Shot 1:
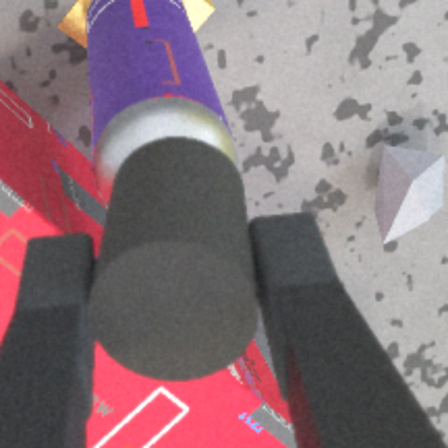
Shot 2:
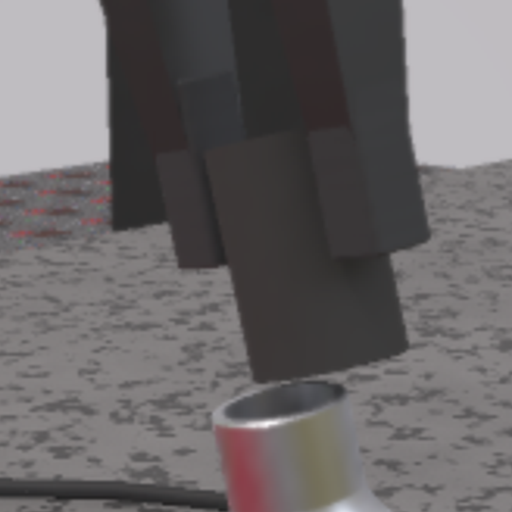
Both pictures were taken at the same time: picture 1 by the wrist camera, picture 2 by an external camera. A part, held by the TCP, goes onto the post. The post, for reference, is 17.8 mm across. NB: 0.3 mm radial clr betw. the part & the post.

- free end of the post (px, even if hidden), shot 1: (180, 239)
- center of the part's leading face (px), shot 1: (178, 195)
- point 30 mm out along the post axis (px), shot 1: (207, 374)
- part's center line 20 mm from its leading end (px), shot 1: (175, 266)
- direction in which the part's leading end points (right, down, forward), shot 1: [0.05, -0.38, 0.92]
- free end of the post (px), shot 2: (278, 401)
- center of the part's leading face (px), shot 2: (331, 365)
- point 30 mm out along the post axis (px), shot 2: (232, 172)
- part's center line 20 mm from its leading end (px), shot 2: (299, 215)
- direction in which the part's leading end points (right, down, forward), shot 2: [0.21, 0.98, 0.01]
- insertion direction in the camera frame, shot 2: [0.20, 0.97, 0.16]
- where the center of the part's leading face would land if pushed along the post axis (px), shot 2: (333, 378)
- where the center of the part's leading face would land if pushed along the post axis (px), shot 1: (176, 189)
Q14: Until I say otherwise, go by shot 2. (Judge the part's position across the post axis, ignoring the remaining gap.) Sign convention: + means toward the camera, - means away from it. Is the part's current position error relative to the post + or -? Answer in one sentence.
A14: The error is -.
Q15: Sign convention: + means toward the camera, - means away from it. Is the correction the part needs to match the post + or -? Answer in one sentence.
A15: The correction is +.
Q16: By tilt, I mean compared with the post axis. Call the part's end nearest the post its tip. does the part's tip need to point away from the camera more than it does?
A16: yes
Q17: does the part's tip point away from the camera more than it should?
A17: no
